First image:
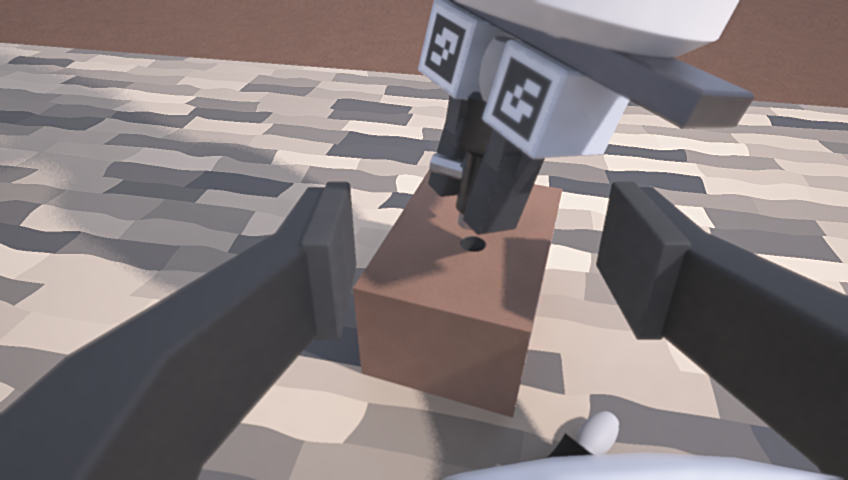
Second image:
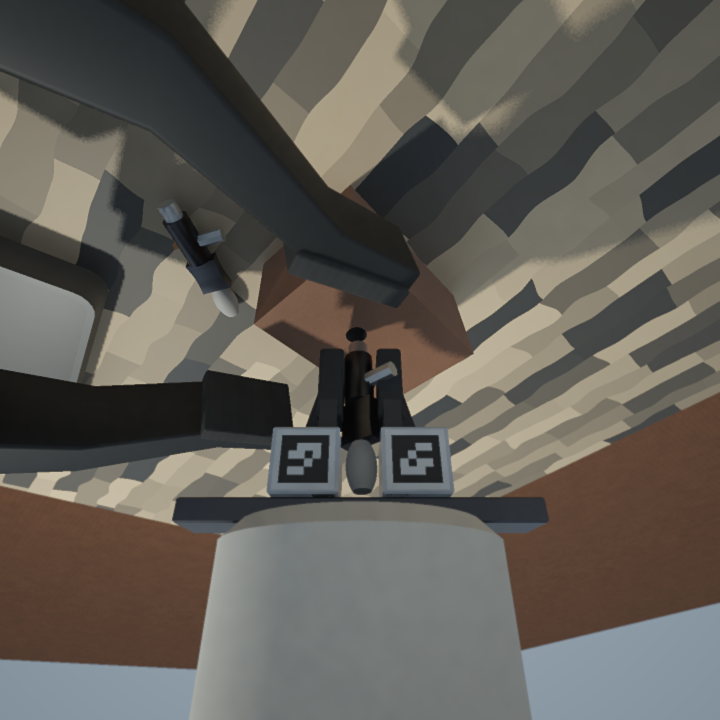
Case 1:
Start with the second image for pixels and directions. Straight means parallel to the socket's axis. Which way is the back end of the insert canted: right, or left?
It's canted left.

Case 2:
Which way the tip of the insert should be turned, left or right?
It should be turned to the left.

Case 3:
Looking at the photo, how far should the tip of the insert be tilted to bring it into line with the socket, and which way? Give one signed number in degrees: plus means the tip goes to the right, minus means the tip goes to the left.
-3°

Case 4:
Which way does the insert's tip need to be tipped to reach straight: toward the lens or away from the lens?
Away from the lens, by 5°.

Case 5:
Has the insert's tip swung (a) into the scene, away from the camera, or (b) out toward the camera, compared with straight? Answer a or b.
b

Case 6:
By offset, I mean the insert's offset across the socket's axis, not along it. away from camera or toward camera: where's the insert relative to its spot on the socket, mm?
toward camera, 2.0 mm
